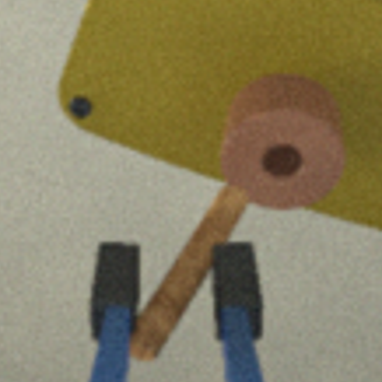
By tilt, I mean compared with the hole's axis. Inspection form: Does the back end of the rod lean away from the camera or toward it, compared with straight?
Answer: The back end leans 11° away from the camera.

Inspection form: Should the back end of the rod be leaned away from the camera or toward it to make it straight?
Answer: The back end should be leaned 11° toward the camera.

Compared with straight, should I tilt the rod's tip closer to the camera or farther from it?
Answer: Farther from the camera.

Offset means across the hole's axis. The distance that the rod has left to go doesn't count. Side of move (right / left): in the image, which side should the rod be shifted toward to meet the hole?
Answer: Right

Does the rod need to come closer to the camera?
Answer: Yes.

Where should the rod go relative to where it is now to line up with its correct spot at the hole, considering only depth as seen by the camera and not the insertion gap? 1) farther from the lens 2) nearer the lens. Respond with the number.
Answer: 2

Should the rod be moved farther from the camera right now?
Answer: No

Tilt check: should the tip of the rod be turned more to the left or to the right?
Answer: left

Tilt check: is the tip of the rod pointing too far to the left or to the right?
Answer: right

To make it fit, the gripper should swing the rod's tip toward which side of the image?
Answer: Left
